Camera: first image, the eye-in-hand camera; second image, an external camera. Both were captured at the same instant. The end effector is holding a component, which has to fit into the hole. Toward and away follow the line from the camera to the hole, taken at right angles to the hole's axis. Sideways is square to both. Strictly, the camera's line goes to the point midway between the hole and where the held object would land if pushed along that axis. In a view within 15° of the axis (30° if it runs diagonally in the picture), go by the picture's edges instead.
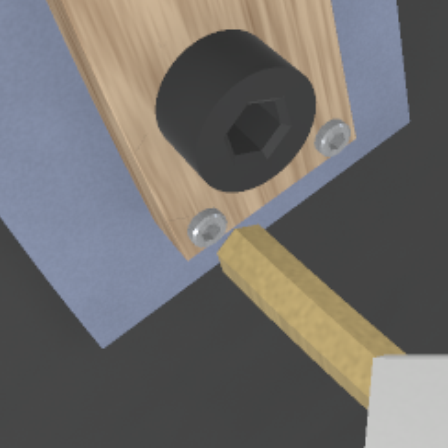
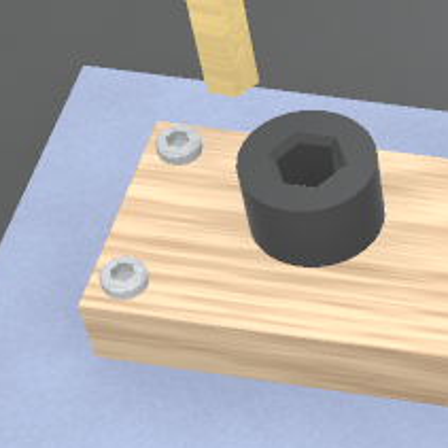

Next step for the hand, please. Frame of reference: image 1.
Swing the component's rear end 3° down in the image, pivoting on its leading end. Twist it 5° counterclockwise, as seen from its rear end. Shift the component 13.5 mm up in the image and 10.3 mm towards the camera. Then guide it straight in.
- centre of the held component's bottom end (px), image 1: (238, 245)
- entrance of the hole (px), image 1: (258, 131)
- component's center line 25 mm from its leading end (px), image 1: (353, 353)
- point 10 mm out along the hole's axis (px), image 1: (301, 171)
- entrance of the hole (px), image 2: (306, 159)
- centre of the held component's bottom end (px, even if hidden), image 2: (231, 79)
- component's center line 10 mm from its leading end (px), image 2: (220, 26)
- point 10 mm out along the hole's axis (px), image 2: (297, 107)
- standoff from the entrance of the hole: 3.9 mm
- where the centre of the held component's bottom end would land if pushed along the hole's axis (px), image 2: (235, 99)
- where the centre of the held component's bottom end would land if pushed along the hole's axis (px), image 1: (224, 230)
